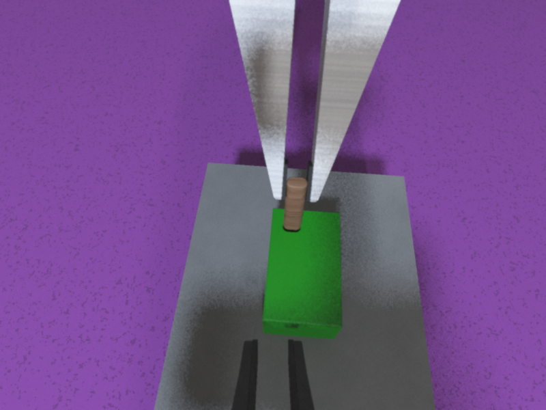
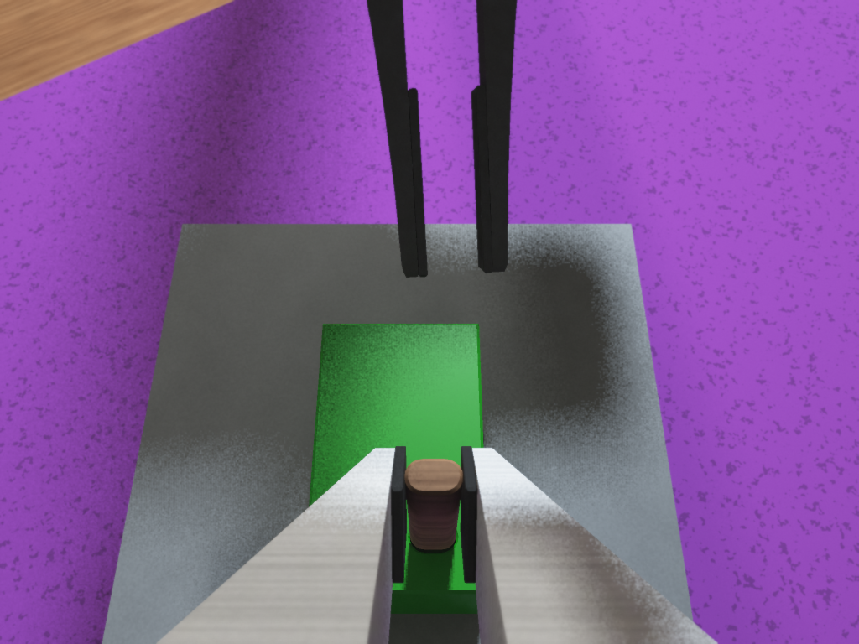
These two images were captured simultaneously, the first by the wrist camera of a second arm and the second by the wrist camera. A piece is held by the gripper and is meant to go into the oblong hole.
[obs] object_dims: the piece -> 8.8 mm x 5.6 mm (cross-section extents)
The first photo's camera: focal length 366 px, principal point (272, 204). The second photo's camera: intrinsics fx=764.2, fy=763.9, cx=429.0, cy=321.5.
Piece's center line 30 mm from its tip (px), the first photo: (295, 192)
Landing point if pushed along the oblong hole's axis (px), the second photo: (432, 537)
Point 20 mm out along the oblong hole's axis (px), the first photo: (294, 205)
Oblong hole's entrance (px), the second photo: (433, 536)
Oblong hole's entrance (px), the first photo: (291, 226)
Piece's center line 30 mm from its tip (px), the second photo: (433, 490)
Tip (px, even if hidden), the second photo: (432, 535)
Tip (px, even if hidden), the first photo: (292, 225)
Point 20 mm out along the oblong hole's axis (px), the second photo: (433, 509)
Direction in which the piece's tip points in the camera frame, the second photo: [0.00, 0.48, 0.88]
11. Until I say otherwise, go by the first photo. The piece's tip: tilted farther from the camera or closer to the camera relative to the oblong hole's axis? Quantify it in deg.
0°
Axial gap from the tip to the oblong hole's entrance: 1 mm
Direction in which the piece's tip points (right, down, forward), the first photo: [-0.01, 0.53, 0.85]
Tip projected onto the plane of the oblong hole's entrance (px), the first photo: (291, 226)
